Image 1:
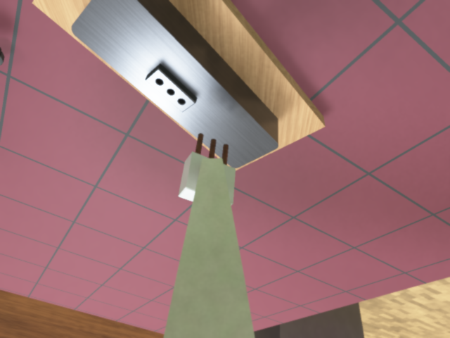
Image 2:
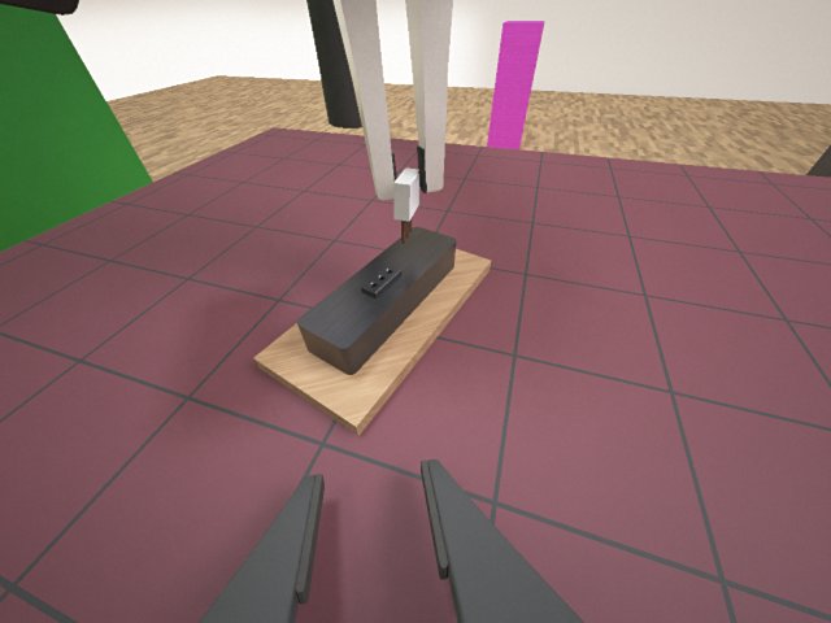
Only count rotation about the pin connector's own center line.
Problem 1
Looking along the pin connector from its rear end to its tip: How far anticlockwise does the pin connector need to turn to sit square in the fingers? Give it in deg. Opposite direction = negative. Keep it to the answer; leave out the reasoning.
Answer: 29

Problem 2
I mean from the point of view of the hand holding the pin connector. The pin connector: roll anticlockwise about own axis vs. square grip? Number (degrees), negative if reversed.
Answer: -29

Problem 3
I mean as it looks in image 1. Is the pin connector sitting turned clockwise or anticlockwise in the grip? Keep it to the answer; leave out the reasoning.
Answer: clockwise
